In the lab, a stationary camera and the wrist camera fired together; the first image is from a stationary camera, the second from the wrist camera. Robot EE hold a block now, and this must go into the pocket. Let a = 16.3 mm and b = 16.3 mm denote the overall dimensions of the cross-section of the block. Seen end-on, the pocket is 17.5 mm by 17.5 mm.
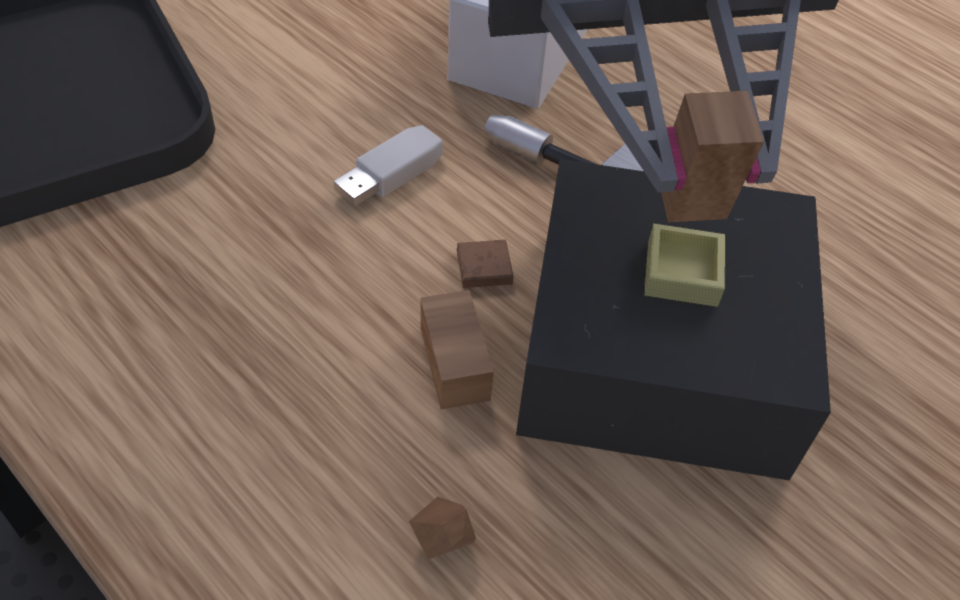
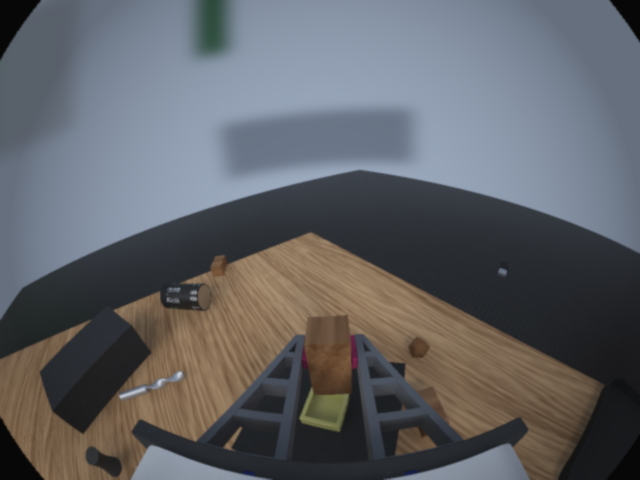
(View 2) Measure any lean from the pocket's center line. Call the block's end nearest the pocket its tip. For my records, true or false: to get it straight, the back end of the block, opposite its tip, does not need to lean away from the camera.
True

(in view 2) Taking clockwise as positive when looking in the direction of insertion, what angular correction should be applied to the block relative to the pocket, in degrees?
15.9°

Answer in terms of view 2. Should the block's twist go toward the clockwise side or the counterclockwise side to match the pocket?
clockwise

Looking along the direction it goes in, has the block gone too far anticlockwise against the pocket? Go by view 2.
Yes

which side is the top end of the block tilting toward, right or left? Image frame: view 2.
right

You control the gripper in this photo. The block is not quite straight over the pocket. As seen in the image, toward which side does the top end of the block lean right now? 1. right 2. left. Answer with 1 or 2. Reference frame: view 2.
1

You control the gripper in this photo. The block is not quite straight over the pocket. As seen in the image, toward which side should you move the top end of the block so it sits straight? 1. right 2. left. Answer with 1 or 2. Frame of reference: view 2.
2

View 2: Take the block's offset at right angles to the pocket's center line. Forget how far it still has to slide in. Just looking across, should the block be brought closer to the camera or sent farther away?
closer

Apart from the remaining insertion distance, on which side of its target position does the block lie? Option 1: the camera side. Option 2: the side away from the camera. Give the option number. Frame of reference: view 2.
2

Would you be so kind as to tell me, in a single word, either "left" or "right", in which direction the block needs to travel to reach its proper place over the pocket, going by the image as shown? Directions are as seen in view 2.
left

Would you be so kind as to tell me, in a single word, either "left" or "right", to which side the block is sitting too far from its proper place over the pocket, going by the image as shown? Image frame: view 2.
right

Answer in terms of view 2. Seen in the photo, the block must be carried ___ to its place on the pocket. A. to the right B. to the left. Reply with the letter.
B
